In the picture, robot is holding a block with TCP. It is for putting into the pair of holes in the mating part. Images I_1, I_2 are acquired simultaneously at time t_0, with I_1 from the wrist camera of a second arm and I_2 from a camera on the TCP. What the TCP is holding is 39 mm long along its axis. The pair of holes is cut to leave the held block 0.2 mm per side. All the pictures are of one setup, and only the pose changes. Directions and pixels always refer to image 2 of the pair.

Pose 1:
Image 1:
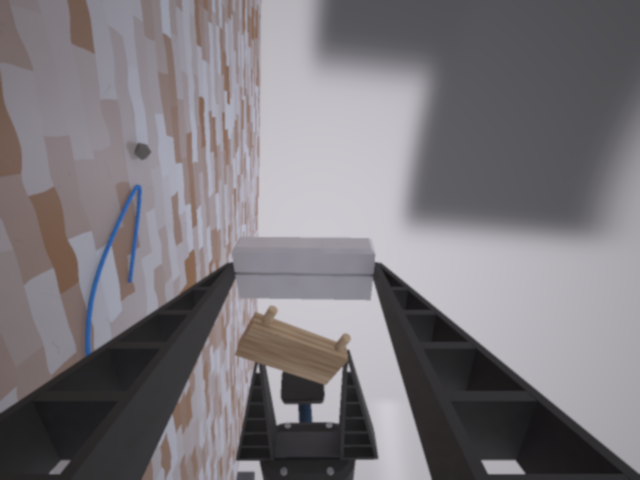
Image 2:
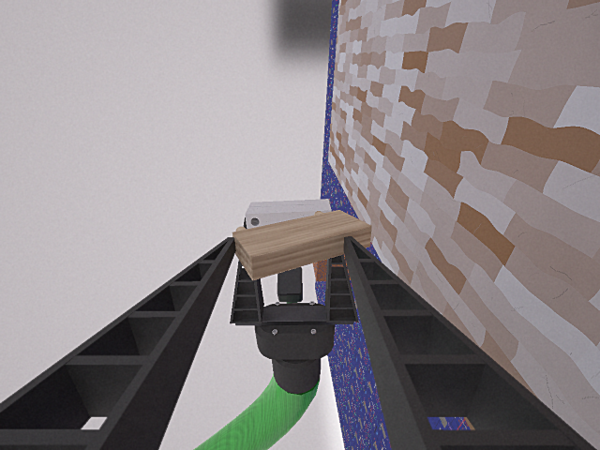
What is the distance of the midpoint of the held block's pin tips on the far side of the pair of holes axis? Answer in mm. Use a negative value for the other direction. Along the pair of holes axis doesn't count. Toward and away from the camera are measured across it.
-12.7
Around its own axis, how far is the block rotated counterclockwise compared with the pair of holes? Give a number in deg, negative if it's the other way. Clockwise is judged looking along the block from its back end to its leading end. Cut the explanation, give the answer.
-2
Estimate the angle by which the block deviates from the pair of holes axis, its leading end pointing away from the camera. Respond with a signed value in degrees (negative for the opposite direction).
7
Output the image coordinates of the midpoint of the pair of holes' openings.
(288, 220)
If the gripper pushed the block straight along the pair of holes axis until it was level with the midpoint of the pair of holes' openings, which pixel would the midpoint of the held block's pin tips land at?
(284, 202)
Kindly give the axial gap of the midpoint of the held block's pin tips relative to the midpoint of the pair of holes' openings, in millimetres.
33.3

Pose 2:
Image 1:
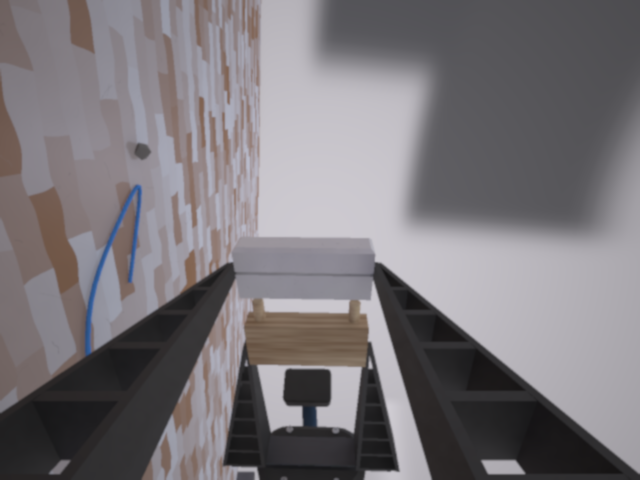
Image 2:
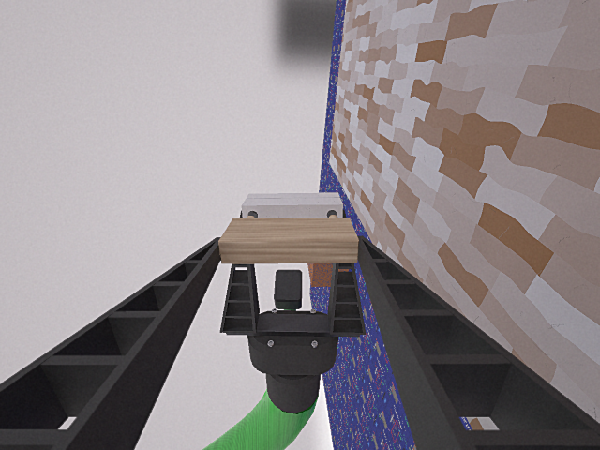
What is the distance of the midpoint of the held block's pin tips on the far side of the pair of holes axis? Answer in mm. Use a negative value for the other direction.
0.0
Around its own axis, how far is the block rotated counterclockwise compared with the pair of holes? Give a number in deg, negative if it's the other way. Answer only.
0
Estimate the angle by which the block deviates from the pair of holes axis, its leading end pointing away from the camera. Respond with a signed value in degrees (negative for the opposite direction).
0
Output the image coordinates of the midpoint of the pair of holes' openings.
(292, 215)
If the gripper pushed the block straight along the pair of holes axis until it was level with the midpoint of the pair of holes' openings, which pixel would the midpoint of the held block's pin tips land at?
(292, 215)
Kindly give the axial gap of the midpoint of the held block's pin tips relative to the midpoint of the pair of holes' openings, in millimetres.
6.3
